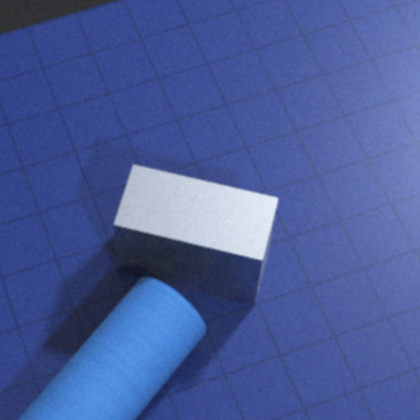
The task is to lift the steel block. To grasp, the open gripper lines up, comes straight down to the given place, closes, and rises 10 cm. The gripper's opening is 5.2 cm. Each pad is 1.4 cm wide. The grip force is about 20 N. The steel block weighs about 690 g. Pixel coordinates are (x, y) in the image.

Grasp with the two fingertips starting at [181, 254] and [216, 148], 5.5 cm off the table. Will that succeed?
No
